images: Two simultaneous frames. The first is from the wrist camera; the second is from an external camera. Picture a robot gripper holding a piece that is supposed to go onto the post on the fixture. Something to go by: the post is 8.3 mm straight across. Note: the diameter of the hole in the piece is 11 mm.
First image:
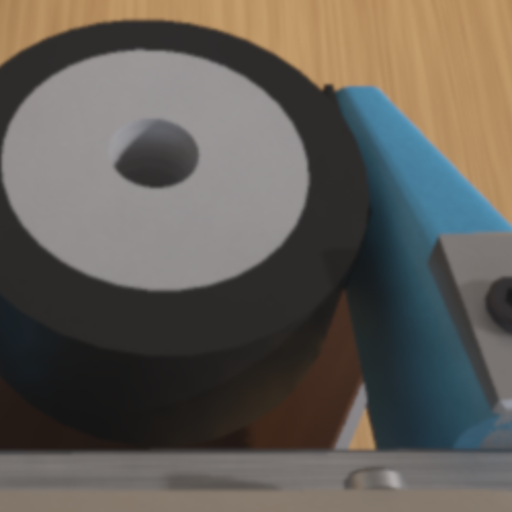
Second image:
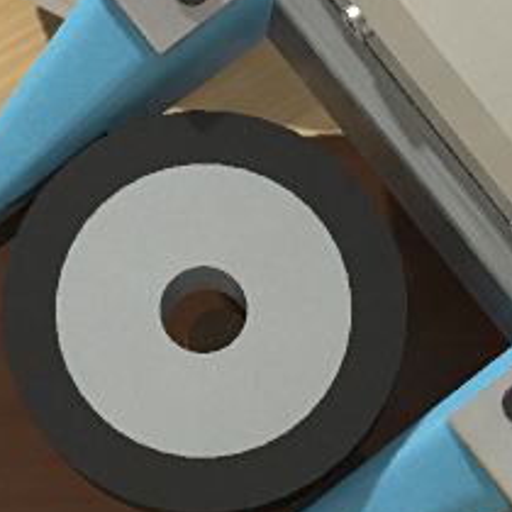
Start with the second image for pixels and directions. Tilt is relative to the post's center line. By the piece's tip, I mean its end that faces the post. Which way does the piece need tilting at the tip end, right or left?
Left
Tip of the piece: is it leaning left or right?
Right.
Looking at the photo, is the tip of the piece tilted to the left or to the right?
To the right.
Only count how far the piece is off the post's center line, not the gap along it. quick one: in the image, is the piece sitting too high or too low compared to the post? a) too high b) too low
a
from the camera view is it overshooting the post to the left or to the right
to the left
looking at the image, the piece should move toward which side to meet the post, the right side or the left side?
the right side
